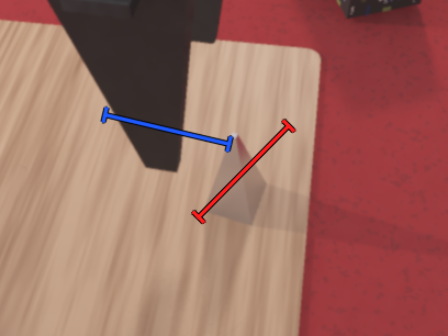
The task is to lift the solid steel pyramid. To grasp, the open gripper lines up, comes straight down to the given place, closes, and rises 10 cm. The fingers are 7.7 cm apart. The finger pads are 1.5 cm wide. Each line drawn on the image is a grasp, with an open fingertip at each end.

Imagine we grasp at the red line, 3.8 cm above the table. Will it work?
Yes.
